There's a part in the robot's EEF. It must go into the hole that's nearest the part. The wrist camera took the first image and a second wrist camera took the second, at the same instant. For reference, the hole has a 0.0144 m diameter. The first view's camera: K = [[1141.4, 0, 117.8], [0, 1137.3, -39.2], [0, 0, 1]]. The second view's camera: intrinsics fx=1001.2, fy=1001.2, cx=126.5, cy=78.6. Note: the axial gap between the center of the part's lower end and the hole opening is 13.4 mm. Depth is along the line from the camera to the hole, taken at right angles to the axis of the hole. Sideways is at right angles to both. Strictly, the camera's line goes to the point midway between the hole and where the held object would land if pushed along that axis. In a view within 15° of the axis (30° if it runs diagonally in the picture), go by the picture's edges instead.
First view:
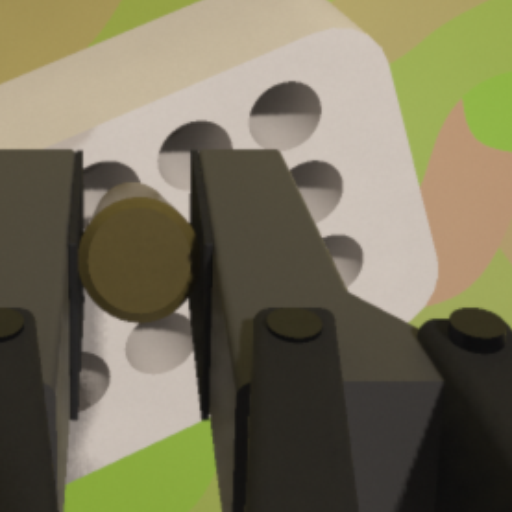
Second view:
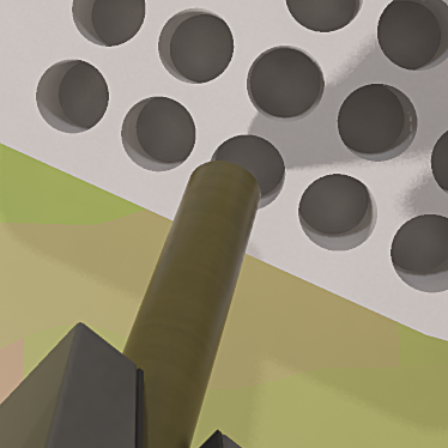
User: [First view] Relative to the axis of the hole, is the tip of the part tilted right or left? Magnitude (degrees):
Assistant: 1 degree right

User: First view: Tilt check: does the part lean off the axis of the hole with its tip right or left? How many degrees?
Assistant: 1 degree right

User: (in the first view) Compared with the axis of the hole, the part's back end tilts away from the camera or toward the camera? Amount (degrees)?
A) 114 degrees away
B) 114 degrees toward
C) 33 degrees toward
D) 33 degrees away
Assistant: C

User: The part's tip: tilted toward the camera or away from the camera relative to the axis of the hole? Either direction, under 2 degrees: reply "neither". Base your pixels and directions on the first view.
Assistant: away

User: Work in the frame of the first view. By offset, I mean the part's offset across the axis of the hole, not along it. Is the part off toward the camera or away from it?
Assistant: toward

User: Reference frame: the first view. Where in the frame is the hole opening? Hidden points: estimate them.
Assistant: [103, 196]

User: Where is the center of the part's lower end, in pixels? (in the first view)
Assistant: [132, 220]

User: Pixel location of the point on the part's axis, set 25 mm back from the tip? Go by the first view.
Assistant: [134, 229]

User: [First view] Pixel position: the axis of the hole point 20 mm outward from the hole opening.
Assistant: [133, 259]

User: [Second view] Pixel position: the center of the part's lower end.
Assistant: [225, 186]

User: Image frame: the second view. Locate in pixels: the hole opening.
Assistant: [246, 172]

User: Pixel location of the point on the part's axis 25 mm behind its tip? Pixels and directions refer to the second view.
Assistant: [192, 285]

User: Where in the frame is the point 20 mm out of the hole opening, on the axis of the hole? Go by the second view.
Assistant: [242, 184]

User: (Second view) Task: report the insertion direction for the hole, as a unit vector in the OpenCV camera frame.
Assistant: [0.15, 0.00, 0.99]

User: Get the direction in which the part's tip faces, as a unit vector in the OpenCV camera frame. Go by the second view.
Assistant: [0.28, -0.53, 0.80]

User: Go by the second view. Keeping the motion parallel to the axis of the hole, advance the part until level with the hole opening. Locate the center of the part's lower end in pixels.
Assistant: [229, 178]

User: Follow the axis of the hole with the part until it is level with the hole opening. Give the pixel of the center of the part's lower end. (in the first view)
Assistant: [112, 180]

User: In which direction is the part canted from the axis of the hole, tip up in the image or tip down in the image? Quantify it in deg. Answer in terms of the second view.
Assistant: 32 degrees up

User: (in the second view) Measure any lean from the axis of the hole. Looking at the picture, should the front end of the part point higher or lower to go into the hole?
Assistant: lower
